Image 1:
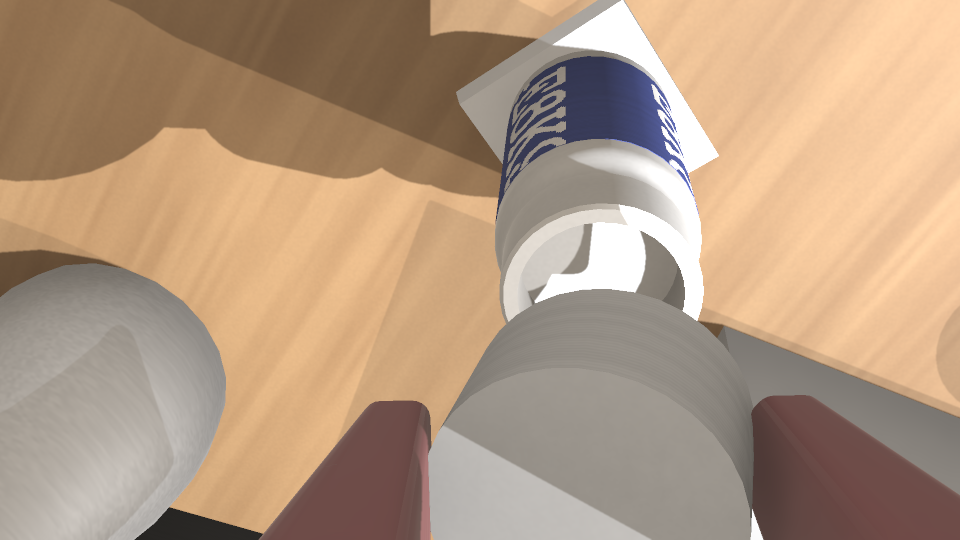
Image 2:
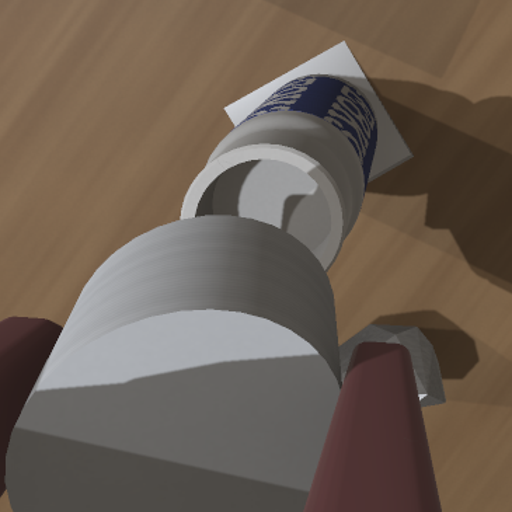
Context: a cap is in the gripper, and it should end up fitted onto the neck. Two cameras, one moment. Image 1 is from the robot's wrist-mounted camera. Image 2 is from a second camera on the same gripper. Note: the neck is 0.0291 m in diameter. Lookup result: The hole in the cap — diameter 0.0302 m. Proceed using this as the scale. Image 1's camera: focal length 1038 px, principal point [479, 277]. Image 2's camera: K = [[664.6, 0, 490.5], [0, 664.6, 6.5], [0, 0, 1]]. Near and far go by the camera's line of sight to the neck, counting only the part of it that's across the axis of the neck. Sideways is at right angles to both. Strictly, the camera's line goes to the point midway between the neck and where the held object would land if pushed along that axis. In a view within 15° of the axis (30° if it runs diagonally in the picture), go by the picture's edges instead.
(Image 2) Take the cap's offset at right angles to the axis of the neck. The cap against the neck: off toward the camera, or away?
away

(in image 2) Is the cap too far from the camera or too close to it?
Too far from the camera, by 1.5 mm.

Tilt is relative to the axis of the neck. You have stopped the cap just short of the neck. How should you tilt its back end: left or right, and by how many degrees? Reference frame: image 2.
Left, 13°

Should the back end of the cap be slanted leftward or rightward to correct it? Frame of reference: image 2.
It should be slanted leftward.

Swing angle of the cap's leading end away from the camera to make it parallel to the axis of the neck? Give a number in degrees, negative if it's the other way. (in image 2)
1

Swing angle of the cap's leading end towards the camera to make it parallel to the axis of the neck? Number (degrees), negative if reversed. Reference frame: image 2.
-1

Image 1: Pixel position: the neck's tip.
[600, 297]

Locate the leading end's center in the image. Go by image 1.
[609, 418]

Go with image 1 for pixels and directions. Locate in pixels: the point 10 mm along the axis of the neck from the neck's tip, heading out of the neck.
[603, 334]

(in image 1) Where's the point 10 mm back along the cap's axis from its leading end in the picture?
[595, 463]

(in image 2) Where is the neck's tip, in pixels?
[263, 224]

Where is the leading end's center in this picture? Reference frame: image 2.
[209, 327]

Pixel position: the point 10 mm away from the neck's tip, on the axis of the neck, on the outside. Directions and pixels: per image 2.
[249, 248]

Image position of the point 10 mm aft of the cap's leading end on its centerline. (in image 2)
[199, 382]

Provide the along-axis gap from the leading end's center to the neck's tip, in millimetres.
30.8 mm

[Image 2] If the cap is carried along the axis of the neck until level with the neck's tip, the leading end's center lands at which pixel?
[263, 234]

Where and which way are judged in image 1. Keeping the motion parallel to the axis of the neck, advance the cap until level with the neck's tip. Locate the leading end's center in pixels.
[600, 286]
